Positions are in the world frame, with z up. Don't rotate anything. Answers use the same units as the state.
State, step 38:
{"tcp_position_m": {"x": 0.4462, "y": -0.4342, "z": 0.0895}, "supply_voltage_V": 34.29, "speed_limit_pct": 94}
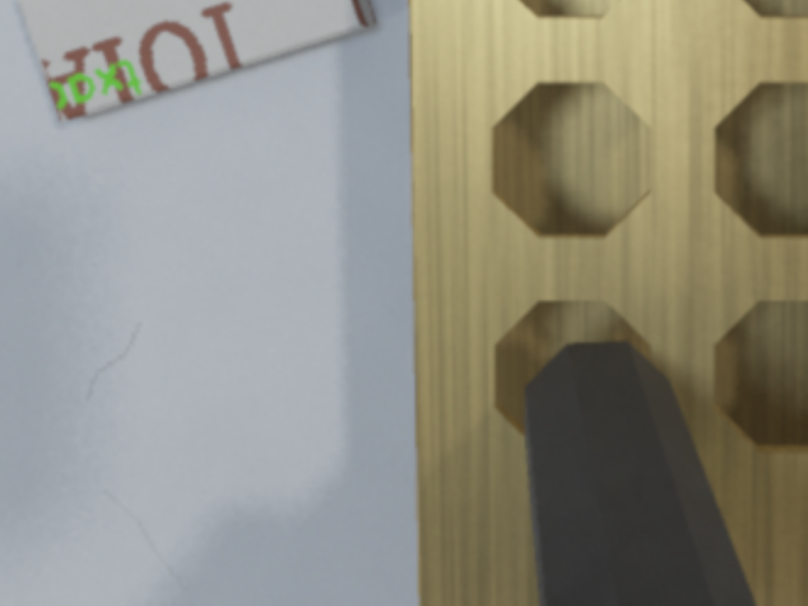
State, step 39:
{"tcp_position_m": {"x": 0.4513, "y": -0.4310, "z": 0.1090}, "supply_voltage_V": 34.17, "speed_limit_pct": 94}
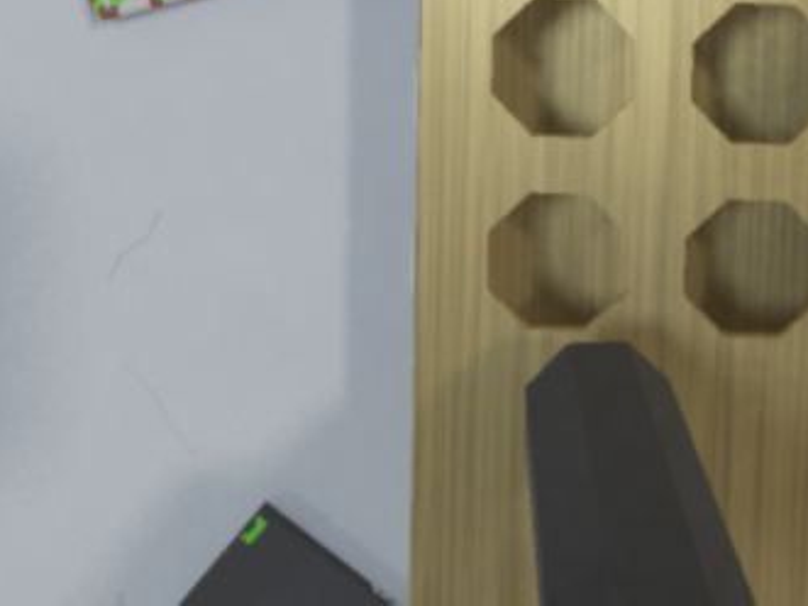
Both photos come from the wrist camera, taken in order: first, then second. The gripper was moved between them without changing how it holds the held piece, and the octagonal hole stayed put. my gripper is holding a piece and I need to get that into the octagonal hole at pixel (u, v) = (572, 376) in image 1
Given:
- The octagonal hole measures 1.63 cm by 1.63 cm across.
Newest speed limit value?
94%

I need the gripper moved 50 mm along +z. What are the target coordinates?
{"x": 0.4513, "y": -0.4310, "z": 0.1590}

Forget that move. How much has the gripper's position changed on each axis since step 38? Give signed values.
{"x": 0.0051, "y": 0.0032, "z": 0.0195}
